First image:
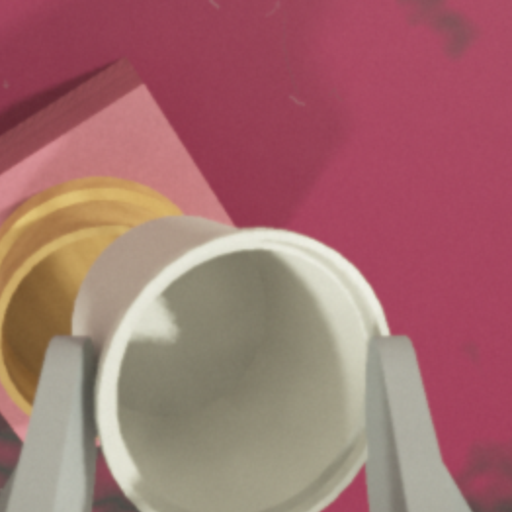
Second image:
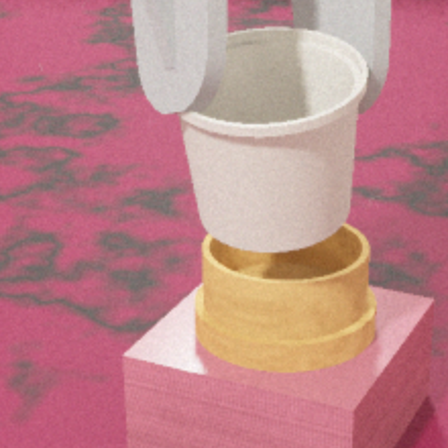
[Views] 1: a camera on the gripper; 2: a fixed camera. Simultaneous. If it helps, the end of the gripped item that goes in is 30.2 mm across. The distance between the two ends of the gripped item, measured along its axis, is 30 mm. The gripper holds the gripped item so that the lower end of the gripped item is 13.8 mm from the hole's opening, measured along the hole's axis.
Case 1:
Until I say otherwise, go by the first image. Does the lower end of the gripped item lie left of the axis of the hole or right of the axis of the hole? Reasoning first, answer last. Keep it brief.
Leading end at x=174, y=318, hole at x=106, y=333
Gap along the axis ≈ 13.8 mm
Pushed straight in, it lands at x=160, y=282
Its miss has a component of 66.2 px right
Scale that way ≈ 6.44 px/mm
Offset = 66.2 / 6.44 = 10.3 mm
So: right
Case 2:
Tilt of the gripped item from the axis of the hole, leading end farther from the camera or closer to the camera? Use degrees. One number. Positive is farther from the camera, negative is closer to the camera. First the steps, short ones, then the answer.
Leading end at x=174, y=318
30 mm back along its center line: x=252, y=388
If it were straight, that would be at x=214, y=422
The difference has a component of 17.5 px closer to the camera
At about 7.55 px/mm, that's 17.5 / 7.55 = 2.3 mm
Its back end leans asin(2.3 / 30) = 4° that way, so its leading end points farther from the camera
So: 4
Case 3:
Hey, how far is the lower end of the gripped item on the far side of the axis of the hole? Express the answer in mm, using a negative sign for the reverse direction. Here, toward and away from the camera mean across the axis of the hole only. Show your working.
The first image: leading end at x=174, y=318, hole at x=106, y=333
The second image: leading end at x=274, y=207, hole at x=285, y=245
Let g be the gap along the axis, d the offset away from the first image's camera, and s the offset to the right in the first image
s ≈ 10.3 mm
In the first image it looks 0.4 mm out along the axis: 0.43 g + 0.9 d - 0.06 s = 0.4
In the second image it looks 7.7 mm out along the axis: 0.9 g + 0.27 d - 0.33 s = 7.7
Solving: g = 14.0 mm, d = -5.6 mm
So: -5.6
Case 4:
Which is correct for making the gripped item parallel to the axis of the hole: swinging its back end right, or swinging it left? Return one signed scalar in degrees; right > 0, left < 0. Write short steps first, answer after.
Leading end at x=174, y=318
30 mm back along its center line: x=252, y=388
If it were straight, that would be at x=214, y=422
The difference has a component of 46.6 px right
At about 8.42 px/mm, that's 46.6 / 8.42 = 5.5 mm
Its back end leans asin(5.5 / 30) = 11° that way, so its leading end points left
So: -11
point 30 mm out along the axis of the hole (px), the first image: x=130, y=431
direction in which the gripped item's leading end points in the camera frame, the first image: [-0.36, -0.07, 0.93]
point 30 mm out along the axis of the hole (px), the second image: x=287, y=111
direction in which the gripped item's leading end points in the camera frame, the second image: [0.06, 0.80, 0.60]
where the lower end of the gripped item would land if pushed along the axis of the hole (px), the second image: x=274, y=269
